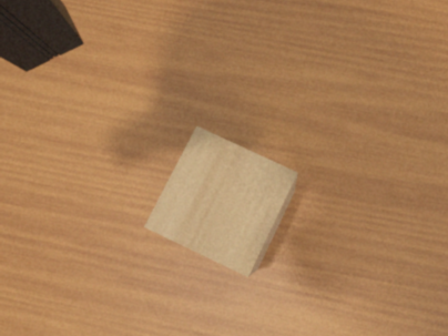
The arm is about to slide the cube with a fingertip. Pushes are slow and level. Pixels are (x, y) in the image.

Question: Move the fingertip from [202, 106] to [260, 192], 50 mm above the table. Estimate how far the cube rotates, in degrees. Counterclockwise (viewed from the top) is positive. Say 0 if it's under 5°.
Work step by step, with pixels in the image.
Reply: In the image, it goes mostly down.
The center of mass is at [230, 206]. Projected to the push's height, it's at [224, 201].
The push's line passes right of the center of mass.
Pushing down, right of the center of mass, turns it clockwise.
Answer: -27
